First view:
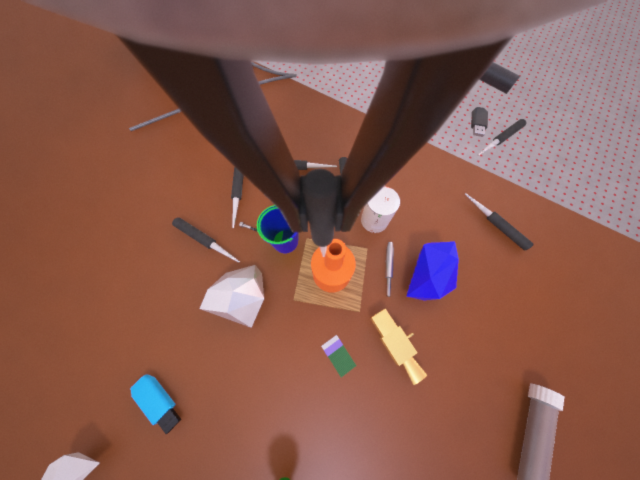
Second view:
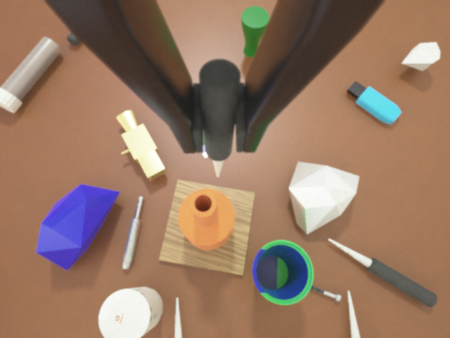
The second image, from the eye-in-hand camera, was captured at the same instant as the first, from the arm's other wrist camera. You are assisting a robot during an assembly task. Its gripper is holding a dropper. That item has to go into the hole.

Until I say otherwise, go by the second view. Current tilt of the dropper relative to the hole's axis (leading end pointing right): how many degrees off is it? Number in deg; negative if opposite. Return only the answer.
-1
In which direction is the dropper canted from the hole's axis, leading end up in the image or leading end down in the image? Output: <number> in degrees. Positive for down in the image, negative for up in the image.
1
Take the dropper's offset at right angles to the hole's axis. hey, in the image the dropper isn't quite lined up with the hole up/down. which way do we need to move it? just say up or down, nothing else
down
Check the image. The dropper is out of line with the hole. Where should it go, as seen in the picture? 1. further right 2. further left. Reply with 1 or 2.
2
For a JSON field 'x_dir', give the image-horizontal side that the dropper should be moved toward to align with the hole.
left
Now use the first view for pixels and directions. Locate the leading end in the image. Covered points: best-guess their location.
[323, 256]
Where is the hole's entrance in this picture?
[335, 249]
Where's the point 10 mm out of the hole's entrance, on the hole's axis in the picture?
[336, 244]
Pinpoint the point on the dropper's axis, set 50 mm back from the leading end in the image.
[321, 222]
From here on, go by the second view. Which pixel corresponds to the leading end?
[217, 176]
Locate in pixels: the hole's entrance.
[203, 203]
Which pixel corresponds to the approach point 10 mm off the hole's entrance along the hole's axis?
[202, 198]
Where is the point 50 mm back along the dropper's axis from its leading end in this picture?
[218, 130]
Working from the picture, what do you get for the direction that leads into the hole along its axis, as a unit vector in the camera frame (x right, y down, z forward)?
[-0.02, 0.34, 0.94]
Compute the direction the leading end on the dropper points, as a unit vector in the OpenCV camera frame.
[-0.03, 0.35, 0.94]
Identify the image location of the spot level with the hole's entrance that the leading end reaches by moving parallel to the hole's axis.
[218, 185]
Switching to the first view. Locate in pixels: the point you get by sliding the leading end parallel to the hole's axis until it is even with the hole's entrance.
[323, 263]
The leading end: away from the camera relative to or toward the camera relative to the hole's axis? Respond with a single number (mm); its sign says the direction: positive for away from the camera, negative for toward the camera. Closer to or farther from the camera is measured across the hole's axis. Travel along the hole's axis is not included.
-10.6
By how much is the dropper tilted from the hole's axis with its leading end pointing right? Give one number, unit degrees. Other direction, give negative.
1
